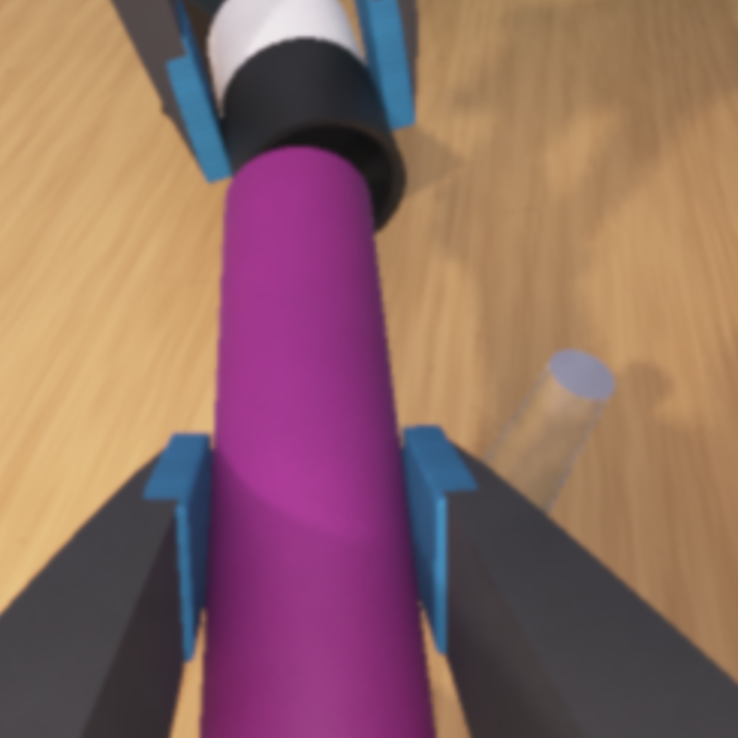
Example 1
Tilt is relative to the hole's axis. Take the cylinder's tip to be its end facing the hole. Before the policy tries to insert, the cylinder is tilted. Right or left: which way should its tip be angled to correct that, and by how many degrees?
Left, 7.5 degrees
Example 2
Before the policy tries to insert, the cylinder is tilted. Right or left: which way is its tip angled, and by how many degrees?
Right, 7.5 degrees
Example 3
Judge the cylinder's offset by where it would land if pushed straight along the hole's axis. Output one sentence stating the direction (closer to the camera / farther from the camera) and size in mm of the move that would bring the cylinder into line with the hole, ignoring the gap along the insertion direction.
Move it 1.6 mm farther from the camera.
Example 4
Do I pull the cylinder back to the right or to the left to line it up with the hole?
right
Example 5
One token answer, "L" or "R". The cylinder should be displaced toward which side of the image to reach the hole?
R
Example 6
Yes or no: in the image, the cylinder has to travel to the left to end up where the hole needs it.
No
